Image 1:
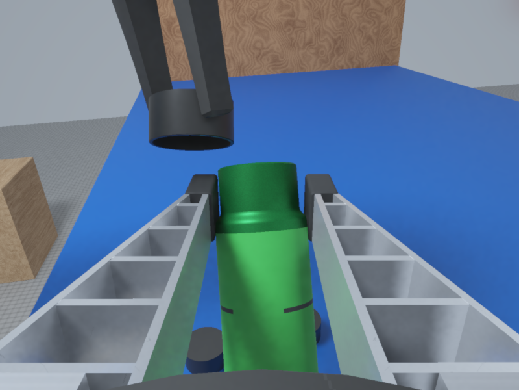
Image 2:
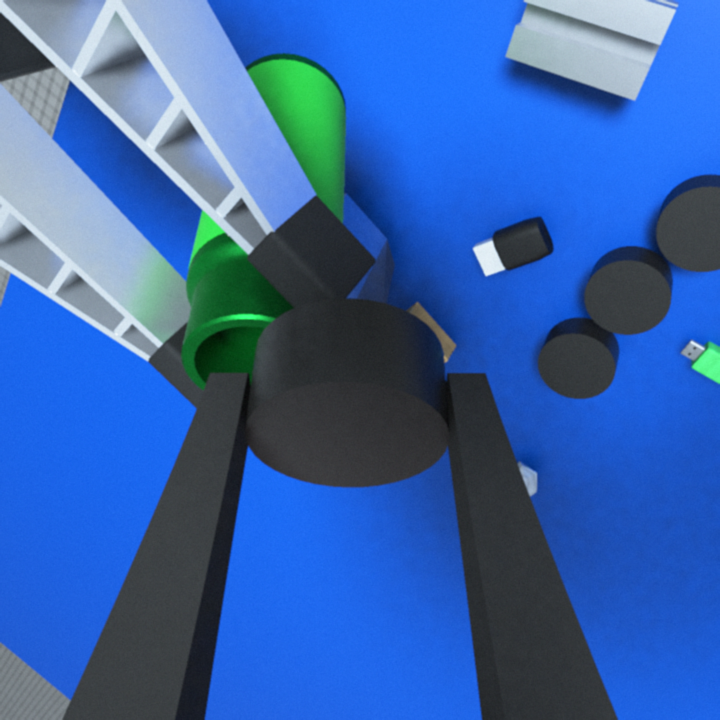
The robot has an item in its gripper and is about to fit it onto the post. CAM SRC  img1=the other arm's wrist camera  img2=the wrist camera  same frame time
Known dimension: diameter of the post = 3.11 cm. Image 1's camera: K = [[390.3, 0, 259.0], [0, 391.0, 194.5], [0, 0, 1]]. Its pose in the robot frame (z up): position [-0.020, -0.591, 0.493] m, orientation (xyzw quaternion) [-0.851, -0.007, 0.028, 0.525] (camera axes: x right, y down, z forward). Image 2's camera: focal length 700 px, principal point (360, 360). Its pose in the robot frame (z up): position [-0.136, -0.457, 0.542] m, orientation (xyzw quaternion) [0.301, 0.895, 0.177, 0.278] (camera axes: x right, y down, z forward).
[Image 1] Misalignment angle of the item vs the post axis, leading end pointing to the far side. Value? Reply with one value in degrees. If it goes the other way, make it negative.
-1
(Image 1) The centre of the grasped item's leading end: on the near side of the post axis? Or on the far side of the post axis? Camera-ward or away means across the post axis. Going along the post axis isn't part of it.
Far side
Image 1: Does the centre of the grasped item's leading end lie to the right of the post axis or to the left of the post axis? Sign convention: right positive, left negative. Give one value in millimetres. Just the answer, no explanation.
-25.4
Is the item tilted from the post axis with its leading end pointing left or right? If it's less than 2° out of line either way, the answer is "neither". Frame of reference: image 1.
Left
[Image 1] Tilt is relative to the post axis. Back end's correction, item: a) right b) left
b
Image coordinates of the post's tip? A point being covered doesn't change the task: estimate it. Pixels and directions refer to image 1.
(257, 167)
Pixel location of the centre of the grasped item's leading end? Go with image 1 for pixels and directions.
(192, 143)
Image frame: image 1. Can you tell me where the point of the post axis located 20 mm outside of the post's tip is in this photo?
(253, 117)
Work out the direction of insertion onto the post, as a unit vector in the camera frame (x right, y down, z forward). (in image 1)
[0.07, 1.00, -0.04]
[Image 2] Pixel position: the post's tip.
(254, 367)
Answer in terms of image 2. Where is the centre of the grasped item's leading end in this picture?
(349, 360)
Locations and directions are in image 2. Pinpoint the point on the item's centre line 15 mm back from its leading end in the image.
(347, 429)
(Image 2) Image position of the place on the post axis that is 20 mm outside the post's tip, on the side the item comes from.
(244, 445)
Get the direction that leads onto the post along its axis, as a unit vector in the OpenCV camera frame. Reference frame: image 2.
[0.00, -0.76, 0.65]
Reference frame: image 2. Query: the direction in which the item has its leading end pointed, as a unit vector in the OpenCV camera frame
[0.02, -0.80, 0.61]
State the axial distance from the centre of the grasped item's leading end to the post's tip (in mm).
12.2 mm
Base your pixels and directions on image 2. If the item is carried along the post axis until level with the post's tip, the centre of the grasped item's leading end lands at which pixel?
(350, 313)
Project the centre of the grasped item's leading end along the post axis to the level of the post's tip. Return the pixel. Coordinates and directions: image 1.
(194, 173)
